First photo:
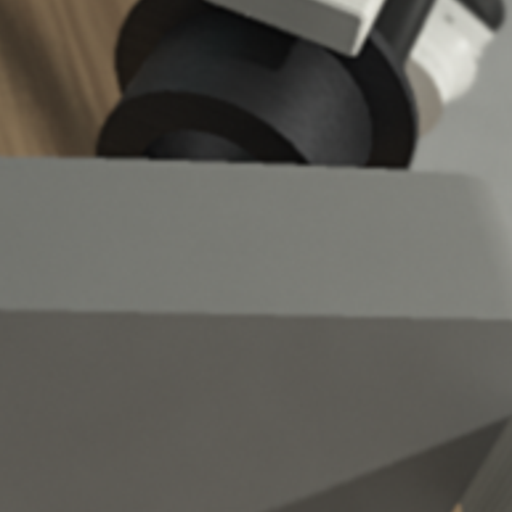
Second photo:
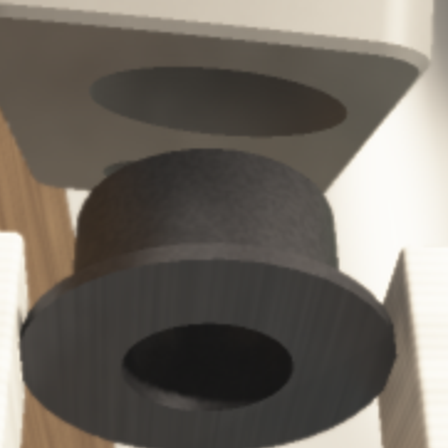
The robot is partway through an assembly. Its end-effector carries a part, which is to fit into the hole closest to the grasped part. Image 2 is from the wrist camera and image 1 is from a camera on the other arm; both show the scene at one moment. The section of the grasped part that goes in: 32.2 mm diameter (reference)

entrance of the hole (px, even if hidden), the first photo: x=226, y=292
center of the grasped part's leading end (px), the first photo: x=210, y=191
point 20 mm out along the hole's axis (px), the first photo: x=207, y=172
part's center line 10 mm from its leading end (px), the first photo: x=239, y=141
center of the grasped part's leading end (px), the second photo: x=205, y=233
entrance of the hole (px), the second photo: x=217, y=105
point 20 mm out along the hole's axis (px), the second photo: x=203, y=261
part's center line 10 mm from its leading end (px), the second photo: x=206, y=300
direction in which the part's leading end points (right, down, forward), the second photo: [0.00, -0.78, 0.63]
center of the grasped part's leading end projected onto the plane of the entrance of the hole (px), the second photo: x=217, y=105
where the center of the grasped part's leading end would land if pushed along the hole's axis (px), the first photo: x=226, y=292
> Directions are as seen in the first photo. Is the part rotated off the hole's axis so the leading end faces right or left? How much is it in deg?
29° left
